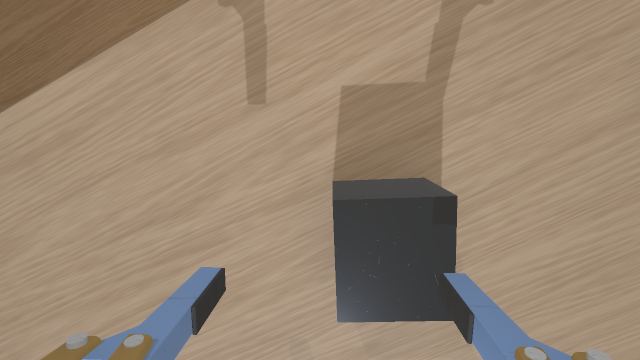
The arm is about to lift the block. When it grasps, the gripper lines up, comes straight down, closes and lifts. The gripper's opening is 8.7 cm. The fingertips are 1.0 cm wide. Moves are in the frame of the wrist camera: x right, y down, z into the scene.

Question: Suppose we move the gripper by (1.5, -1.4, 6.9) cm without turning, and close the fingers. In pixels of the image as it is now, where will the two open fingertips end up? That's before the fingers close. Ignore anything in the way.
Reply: (281, 223) and (420, 226)

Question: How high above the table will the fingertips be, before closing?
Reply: 0.4 cm

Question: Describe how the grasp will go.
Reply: A finger hits the block on the way in.

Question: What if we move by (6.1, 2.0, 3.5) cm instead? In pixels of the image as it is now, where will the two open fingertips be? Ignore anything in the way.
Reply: (361, 296) and (531, 301)

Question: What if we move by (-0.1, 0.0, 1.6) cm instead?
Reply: (233, 268) and (423, 272)

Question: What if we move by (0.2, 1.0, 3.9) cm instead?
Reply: (250, 275) and (414, 279)

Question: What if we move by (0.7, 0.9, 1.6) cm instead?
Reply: (250, 288) and (440, 293)

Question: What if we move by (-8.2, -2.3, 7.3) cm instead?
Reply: (132, 208) and (266, 210)

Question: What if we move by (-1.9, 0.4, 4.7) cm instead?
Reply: (216, 259) and (371, 263)

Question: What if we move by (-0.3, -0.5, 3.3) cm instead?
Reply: (238, 248) and (408, 252)
